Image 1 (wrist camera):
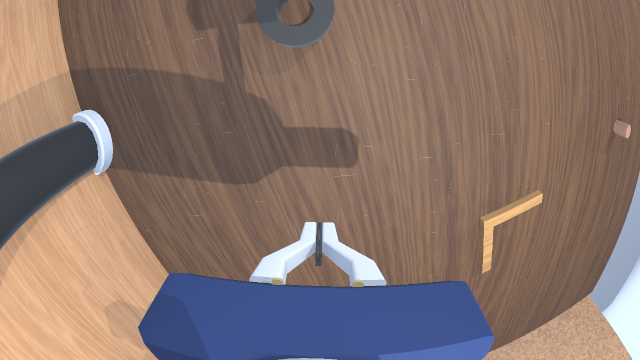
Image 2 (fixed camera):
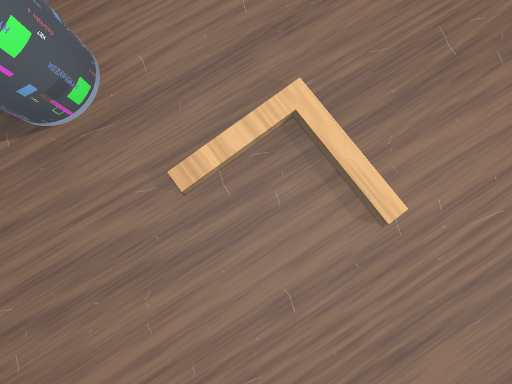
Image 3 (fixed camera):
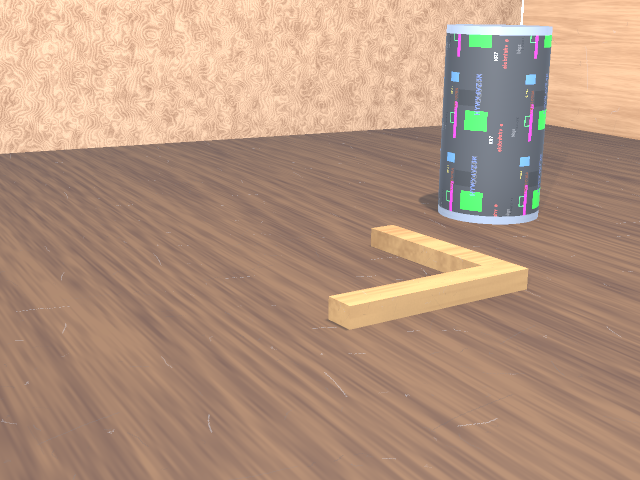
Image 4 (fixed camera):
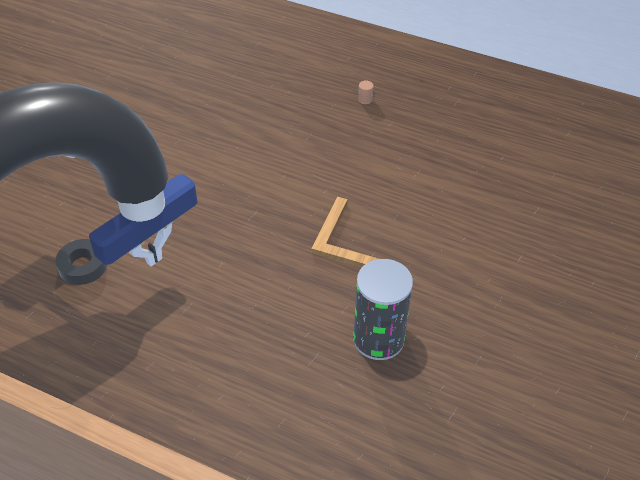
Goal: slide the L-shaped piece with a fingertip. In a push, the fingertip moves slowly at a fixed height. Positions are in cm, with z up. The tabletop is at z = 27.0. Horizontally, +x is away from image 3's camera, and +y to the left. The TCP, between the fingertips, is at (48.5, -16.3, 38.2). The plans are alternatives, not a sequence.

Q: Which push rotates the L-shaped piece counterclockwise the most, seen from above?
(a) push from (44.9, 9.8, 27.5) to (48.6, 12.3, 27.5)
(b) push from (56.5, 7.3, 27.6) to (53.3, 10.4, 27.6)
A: (b)

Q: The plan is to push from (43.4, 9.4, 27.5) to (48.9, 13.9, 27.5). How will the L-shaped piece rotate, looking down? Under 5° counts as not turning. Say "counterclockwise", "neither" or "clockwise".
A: clockwise

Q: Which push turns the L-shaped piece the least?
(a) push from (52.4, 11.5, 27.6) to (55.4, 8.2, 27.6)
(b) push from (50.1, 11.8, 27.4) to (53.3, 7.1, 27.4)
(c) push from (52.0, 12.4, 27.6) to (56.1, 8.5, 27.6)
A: (b)

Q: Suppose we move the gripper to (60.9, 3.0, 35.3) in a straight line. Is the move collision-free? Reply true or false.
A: true

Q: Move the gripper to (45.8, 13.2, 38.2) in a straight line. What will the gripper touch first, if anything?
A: Nothing
